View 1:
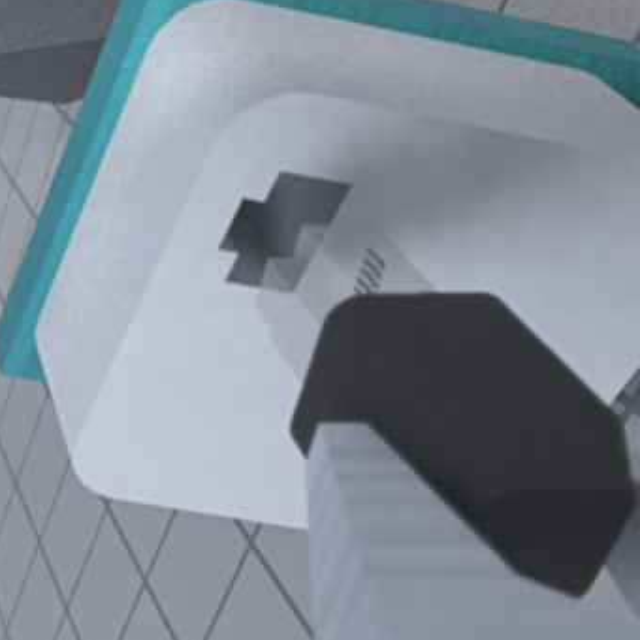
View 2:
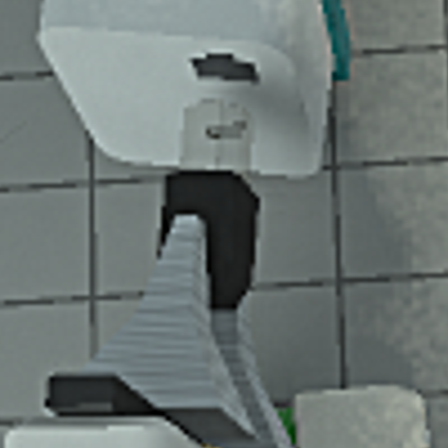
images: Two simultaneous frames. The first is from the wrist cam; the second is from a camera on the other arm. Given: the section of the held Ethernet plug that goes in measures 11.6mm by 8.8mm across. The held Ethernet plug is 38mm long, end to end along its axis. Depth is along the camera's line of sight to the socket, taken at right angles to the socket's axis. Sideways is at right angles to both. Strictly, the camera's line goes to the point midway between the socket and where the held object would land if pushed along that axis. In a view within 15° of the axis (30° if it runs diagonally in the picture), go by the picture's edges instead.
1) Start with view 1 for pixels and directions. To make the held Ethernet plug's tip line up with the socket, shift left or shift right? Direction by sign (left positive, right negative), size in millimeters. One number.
0.2
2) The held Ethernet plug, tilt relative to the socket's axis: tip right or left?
left
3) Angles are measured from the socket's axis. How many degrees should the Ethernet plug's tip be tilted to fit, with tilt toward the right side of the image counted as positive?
3°
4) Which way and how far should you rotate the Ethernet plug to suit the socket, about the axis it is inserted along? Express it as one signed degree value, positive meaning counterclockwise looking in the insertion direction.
-11°
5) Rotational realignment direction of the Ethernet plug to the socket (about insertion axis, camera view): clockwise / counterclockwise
clockwise
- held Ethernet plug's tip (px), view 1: (319, 280)
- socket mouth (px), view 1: (286, 234)
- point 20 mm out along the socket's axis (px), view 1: (361, 349)
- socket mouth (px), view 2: (225, 69)
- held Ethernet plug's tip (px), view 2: (219, 112)
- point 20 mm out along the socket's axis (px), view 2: (211, 165)
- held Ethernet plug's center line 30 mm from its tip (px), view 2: (206, 260)
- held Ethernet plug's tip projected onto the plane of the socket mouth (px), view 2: (225, 70)
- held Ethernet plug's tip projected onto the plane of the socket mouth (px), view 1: (288, 233)
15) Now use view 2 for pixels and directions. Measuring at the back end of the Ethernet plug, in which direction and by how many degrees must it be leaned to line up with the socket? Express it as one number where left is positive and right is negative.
+3°
